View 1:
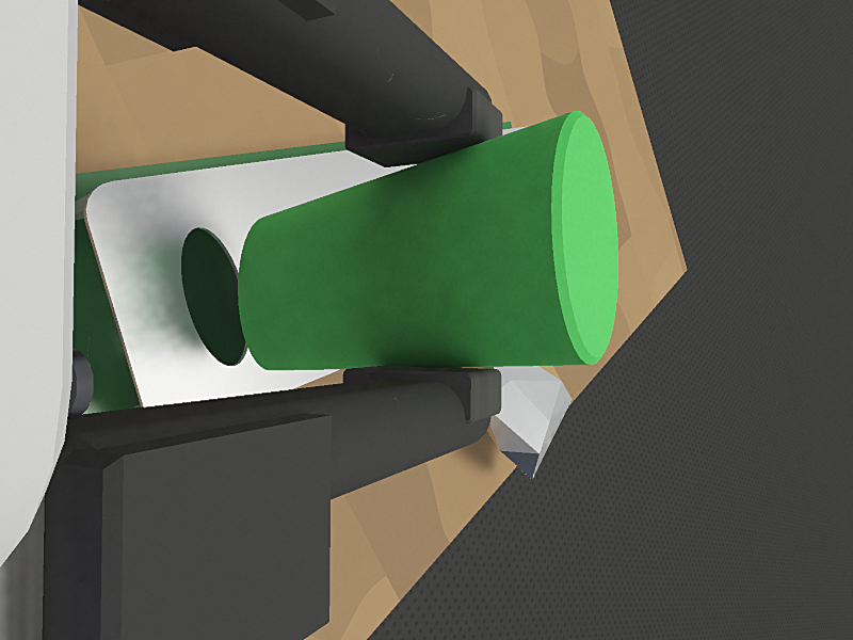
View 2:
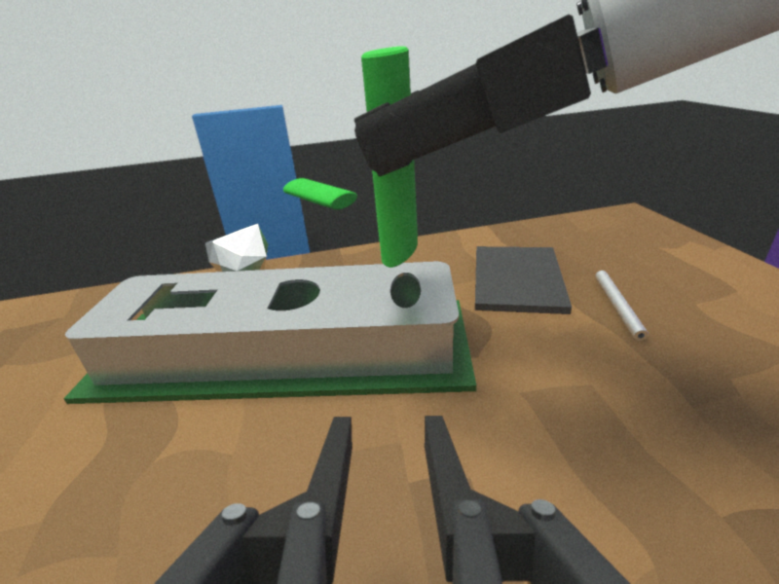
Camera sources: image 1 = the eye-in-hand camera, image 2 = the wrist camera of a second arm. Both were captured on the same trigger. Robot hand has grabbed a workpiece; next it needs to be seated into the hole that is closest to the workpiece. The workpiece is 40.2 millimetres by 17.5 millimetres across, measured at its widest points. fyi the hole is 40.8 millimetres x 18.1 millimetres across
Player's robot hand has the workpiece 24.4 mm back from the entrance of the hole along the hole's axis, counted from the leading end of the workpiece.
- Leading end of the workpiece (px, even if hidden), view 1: [266, 293]
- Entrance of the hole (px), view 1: [216, 297]
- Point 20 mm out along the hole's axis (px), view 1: [251, 293]
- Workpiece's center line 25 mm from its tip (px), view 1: [321, 283]
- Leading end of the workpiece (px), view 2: [400, 251]
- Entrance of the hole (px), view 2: [405, 289]
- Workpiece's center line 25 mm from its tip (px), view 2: [397, 209]
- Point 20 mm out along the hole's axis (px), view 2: [403, 258]
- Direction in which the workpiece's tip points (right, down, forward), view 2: [0.08, 0.84, 0.54]
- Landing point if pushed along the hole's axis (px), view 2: [402, 288]
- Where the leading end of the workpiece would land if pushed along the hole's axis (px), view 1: [222, 299]
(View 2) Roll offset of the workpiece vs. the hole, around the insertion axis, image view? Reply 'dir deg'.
cw 17
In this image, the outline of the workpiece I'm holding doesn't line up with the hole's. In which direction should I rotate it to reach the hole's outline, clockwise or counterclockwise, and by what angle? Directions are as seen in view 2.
Counterclockwise, 17°.
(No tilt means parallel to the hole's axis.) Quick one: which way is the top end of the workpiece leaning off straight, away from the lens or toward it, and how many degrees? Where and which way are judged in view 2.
Toward the lens, 2°
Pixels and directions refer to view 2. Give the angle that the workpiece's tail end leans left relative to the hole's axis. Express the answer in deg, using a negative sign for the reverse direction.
0
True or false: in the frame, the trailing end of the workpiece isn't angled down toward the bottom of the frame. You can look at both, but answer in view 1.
True
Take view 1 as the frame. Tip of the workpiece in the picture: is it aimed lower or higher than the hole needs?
lower
